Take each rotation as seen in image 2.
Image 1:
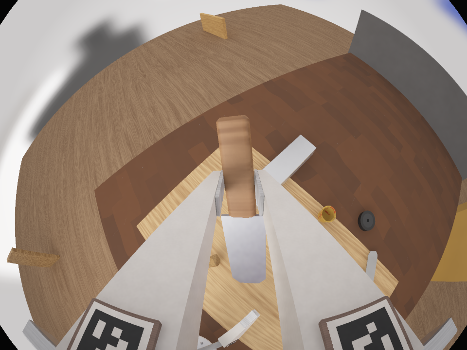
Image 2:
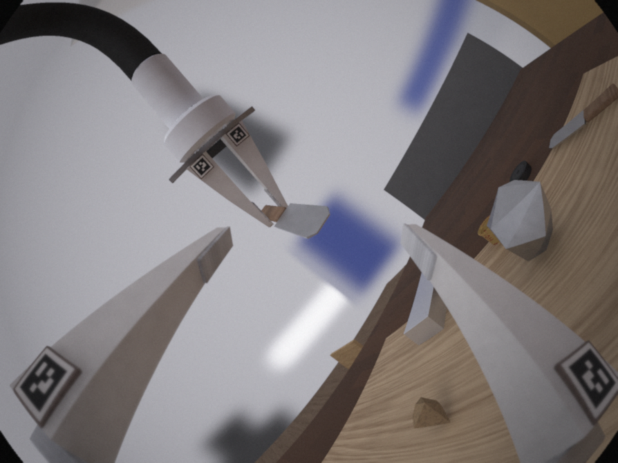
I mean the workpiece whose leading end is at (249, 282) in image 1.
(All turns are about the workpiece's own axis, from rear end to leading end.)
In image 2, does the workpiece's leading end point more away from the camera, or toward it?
toward
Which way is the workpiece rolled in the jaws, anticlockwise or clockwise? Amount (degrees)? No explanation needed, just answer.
anticlockwise, 9 deg
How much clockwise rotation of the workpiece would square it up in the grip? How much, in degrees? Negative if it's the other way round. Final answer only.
9
